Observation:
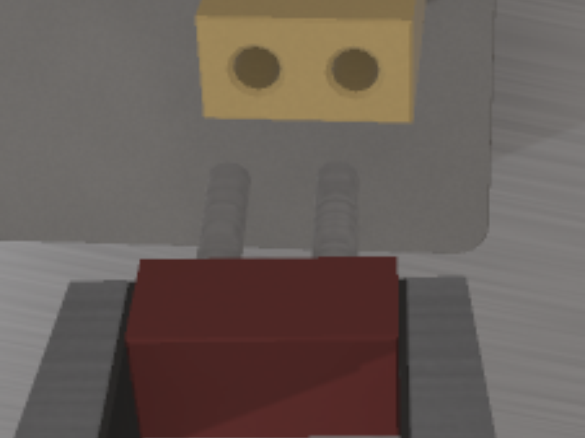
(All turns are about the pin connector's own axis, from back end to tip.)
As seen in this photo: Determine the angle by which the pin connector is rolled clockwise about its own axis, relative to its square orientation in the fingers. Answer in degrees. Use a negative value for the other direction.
0
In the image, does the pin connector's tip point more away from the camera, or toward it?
away
